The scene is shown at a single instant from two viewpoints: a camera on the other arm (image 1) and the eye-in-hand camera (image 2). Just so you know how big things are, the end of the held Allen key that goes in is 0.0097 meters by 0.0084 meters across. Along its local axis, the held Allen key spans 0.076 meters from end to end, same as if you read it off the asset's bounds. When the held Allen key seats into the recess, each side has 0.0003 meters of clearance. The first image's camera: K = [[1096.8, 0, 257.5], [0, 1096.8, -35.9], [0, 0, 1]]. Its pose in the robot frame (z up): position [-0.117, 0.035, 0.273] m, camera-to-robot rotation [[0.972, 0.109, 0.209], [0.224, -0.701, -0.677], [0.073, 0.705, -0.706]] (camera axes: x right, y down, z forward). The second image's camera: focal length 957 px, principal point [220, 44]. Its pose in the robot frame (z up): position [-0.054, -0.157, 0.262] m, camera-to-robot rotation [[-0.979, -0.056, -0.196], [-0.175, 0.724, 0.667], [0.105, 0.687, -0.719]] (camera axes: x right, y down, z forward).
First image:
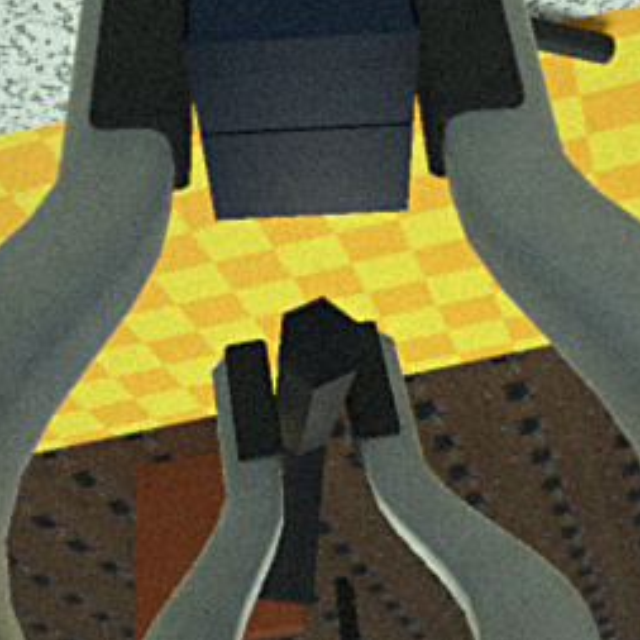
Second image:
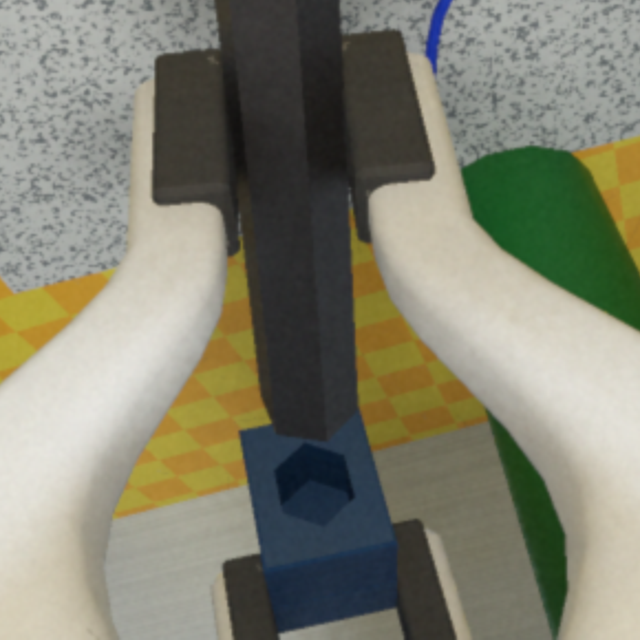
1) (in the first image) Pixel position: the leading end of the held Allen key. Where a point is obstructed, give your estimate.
[319, 340]
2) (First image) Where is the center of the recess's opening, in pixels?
[306, 131]
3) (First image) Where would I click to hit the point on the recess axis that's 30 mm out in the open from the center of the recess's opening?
[315, 291]
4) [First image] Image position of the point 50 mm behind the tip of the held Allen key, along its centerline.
[304, 407]
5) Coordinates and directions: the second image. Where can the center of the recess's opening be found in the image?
[313, 483]
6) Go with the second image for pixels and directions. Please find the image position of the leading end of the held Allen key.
[309, 406]
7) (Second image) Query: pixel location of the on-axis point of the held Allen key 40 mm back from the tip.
[280, 51]
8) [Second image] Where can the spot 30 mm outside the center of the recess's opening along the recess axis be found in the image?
[298, 362]
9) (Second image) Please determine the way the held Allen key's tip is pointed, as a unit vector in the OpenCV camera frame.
[0.10, 0.87, 0.48]
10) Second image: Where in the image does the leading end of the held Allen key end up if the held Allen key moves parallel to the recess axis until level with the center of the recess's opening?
[323, 526]
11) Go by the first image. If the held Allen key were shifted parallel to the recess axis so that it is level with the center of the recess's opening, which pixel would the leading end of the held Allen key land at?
[310, 181]
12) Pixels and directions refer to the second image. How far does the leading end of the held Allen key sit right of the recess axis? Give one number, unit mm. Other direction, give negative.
1
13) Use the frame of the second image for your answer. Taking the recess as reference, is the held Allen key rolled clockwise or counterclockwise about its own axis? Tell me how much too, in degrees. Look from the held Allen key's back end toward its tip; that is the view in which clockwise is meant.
counterclockwise, 8 degrees
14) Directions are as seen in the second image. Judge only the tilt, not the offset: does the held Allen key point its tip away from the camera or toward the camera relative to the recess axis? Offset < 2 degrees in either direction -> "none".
toward
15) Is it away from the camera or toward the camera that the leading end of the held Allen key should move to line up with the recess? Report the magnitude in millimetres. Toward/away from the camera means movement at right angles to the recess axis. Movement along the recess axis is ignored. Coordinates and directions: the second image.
away, 5 mm
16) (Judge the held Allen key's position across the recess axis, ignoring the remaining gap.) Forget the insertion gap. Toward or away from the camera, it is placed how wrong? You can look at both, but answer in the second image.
Too much toward the camera
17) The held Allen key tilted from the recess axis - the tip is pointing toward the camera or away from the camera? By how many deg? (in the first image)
toward, 14 degrees
